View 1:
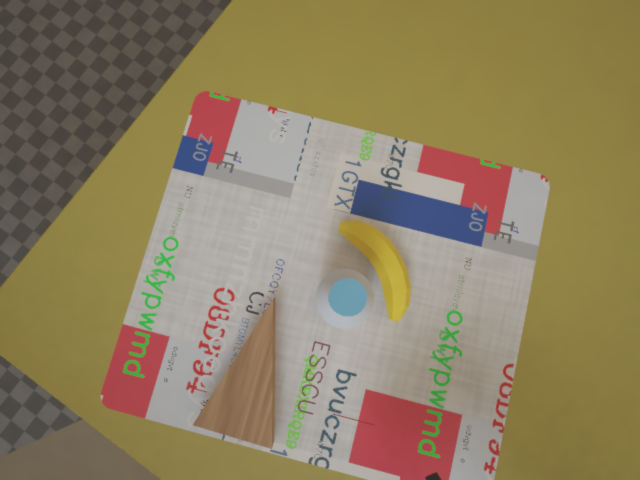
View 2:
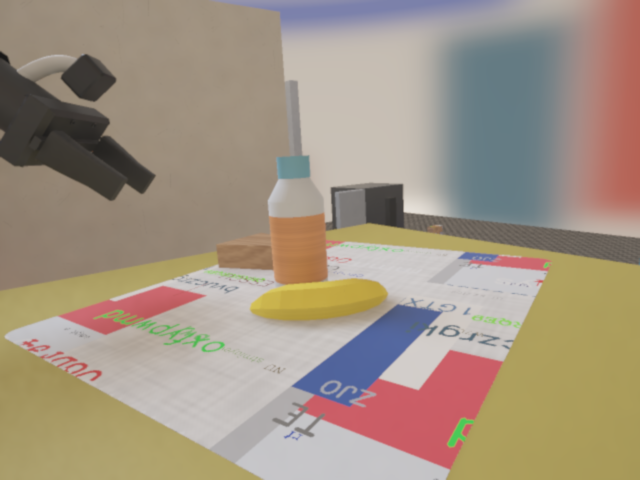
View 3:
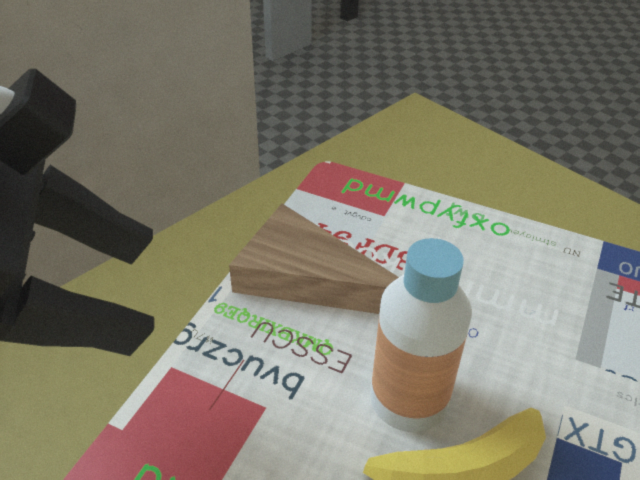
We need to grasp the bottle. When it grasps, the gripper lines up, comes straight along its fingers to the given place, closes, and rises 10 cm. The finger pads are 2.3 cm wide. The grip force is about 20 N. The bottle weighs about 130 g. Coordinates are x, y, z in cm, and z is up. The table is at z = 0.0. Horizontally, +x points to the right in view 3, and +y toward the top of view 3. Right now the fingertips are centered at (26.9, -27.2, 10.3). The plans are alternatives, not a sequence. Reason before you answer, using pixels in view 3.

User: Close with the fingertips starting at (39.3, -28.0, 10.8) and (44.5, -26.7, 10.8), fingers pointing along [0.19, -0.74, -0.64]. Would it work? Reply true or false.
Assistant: Open fingertips: (387, 296) and (486, 278)
Their height above the table: 10.8 cm
Way in: clear.
The fingers overlap it by 2.5 cm from their tips.
Width at the pads: 2.9 cm
Once gripped, the pads press on it about 30° from head-on.
Weight: about 130 g
Center of mass: (419, 344)
The pads can hold that.
Answer: true

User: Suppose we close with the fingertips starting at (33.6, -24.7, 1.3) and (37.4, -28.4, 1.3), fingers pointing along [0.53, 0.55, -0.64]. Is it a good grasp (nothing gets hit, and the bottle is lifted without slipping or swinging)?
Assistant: Open fingertips: (279, 358) and (341, 409)
Their height above the table: 1.3 cm
Way in: clear.
Between the pads: nothing. They close 2.7 cm short of it.
Answer: No
